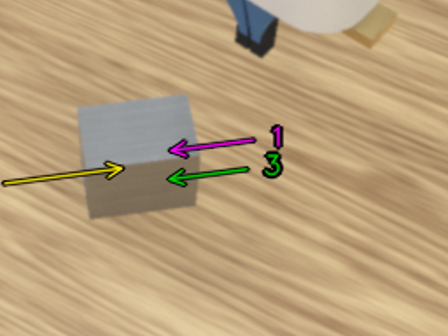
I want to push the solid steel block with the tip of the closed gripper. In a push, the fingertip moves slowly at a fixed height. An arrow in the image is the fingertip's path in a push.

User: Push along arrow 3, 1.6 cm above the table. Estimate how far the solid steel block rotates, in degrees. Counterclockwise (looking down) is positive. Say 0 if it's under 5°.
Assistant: -26
